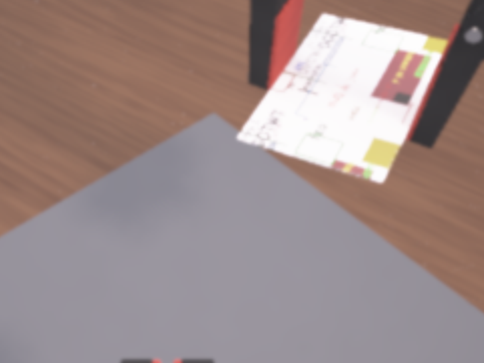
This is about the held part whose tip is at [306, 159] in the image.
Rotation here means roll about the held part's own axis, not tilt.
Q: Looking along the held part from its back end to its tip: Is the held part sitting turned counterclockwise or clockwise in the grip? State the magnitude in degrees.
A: 6 degrees clockwise
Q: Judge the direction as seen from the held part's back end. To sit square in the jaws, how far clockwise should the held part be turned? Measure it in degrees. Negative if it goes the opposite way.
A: -6
